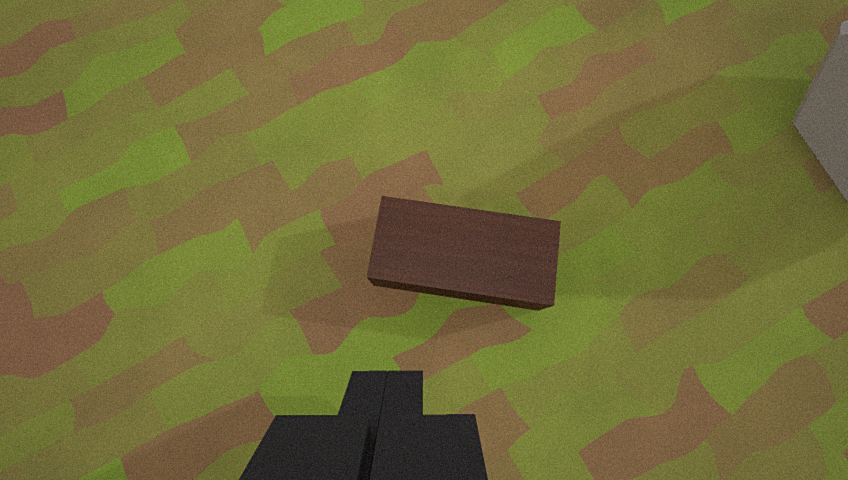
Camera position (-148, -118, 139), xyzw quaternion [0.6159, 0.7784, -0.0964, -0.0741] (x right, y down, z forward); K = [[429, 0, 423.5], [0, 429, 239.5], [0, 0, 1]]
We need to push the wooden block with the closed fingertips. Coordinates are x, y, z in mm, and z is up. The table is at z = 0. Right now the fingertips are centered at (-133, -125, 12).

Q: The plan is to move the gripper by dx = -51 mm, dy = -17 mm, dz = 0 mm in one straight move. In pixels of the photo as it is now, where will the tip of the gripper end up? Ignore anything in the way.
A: (375, 212)

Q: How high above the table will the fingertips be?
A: 12 mm

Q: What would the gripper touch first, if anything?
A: The wooden block

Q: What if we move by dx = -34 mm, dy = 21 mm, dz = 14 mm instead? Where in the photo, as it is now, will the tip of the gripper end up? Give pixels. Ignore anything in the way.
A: (493, 287)

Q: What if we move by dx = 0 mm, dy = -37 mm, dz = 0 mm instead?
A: (262, 363)

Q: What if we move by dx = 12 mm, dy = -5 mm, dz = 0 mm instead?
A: (360, 436)

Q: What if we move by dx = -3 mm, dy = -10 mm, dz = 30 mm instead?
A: (335, 384)
